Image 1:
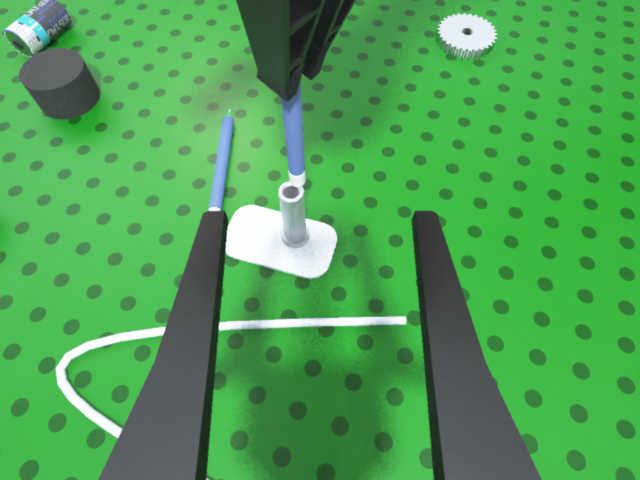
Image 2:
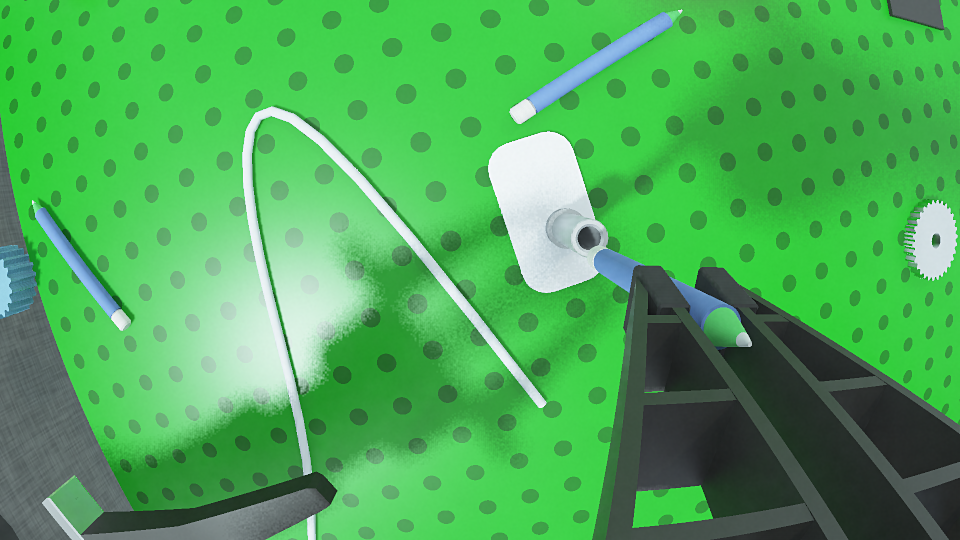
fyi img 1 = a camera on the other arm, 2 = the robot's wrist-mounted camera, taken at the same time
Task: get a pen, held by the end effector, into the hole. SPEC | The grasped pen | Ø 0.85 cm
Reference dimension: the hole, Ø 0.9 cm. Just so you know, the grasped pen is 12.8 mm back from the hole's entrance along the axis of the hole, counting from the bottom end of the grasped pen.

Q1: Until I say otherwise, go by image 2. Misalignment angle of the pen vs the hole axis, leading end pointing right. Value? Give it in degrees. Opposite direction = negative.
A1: 0
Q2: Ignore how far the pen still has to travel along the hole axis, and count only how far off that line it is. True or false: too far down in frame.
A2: True
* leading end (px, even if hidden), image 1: [297, 181]
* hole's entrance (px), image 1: [290, 191]
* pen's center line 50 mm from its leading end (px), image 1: [292, 112]
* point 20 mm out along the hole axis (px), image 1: [288, 168]
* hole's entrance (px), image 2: [589, 238]
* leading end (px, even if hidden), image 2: [598, 257]
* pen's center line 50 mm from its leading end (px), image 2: [644, 283]
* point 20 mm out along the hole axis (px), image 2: [603, 244]
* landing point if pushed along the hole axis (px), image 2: [589, 252]
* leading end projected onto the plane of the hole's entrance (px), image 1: [298, 195]
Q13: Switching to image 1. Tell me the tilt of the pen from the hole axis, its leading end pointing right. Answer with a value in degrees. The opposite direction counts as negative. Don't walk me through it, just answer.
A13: 0
